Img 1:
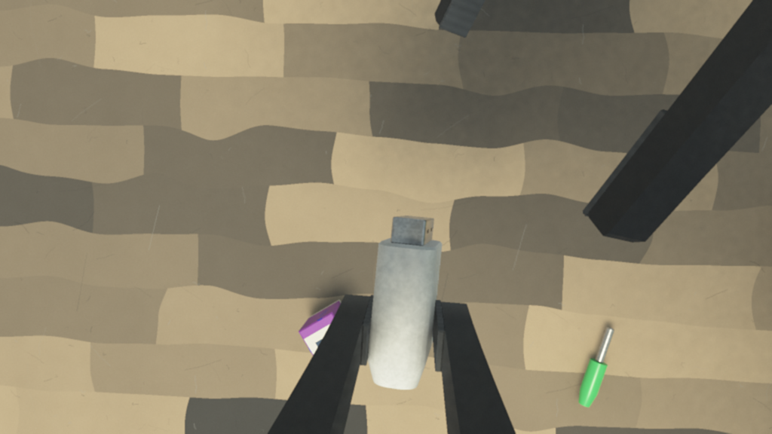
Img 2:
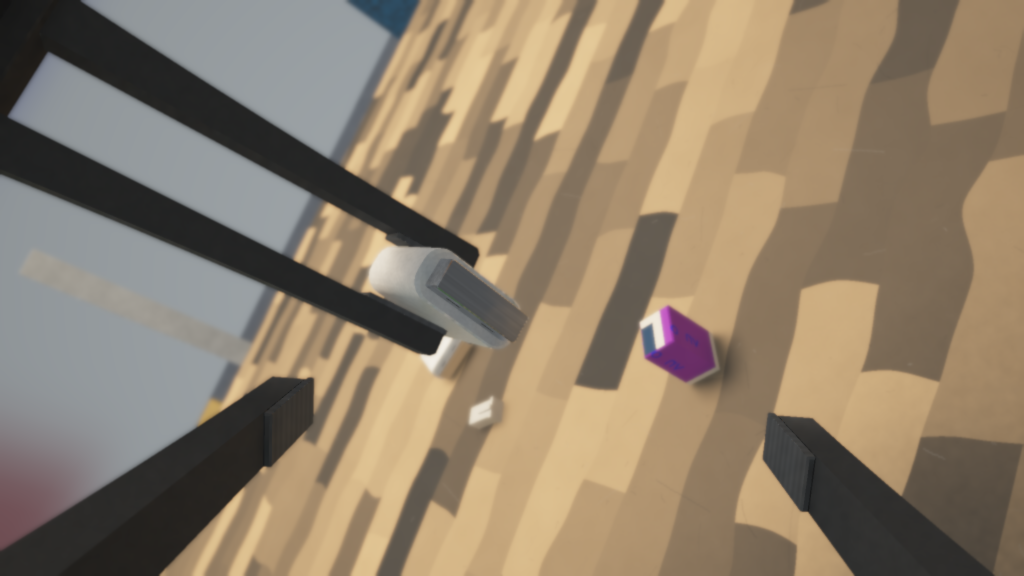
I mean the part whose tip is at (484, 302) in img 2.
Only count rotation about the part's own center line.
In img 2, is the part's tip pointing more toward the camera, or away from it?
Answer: Toward
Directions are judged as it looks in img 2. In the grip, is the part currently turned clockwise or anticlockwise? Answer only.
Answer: Clockwise
